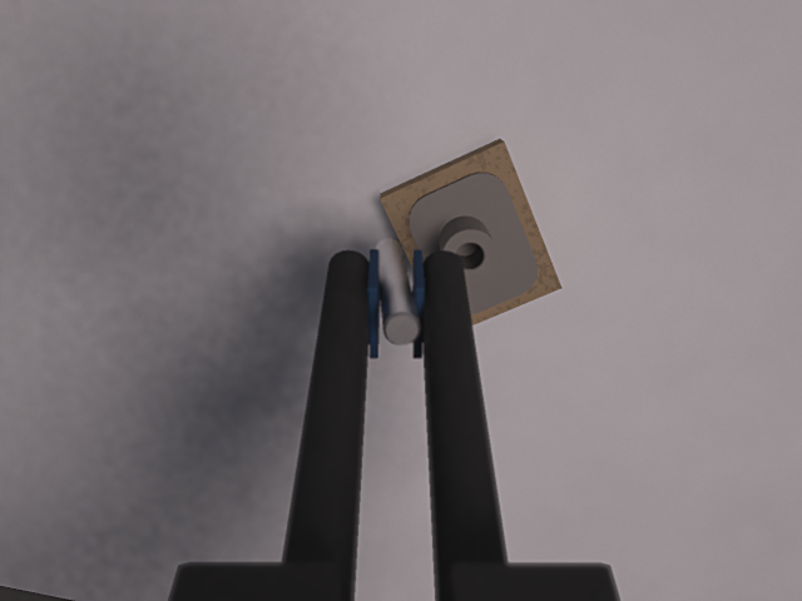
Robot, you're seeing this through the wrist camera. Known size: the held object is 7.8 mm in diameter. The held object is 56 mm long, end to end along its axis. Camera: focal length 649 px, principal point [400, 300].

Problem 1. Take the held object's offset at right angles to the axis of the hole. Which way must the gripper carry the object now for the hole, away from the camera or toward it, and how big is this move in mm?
Away from the camera, 6.4 mm.
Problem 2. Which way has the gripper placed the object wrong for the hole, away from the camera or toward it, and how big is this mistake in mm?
Toward the camera, 6.4 mm.
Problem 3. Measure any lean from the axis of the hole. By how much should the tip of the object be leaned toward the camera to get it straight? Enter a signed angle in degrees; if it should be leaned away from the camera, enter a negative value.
-2.1°
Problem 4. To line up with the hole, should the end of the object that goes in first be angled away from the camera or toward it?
away
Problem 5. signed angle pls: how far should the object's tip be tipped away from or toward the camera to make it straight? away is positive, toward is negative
+2.1°
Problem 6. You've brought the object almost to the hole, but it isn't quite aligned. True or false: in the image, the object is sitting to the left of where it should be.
True
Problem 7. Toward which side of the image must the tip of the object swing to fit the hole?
Right
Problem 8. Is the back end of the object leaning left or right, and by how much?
Right, 3.3°
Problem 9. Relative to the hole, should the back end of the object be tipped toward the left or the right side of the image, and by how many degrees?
Toward the left side, 3.3 degrees
